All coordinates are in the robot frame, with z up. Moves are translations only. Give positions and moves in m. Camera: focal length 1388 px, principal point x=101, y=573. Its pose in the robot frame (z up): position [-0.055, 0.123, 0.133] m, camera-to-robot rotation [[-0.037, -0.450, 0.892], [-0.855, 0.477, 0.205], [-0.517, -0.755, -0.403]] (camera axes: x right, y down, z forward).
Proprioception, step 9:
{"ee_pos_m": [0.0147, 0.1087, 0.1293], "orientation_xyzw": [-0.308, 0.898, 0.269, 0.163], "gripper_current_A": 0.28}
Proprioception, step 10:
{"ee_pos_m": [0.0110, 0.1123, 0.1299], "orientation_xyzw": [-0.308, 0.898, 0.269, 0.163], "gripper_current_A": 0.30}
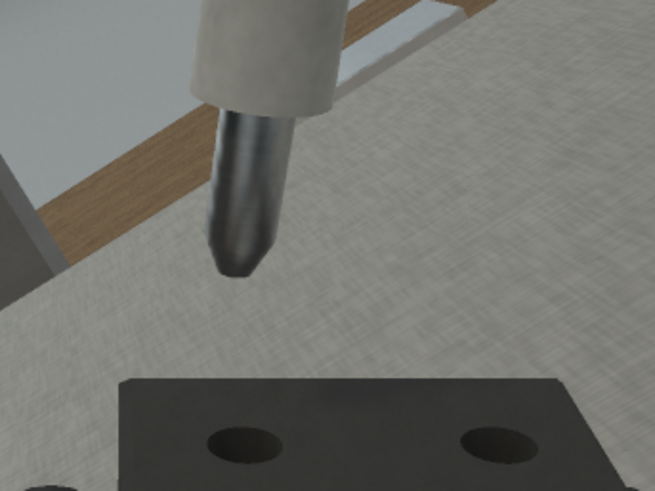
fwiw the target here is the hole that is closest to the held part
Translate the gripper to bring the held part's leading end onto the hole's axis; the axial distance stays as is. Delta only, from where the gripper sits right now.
[-0.0002, -0.0009, -0.0006]
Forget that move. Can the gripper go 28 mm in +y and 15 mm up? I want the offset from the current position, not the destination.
[0.0000, 0.0280, 0.0150]
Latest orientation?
[-0.308, 0.898, 0.269, 0.163]
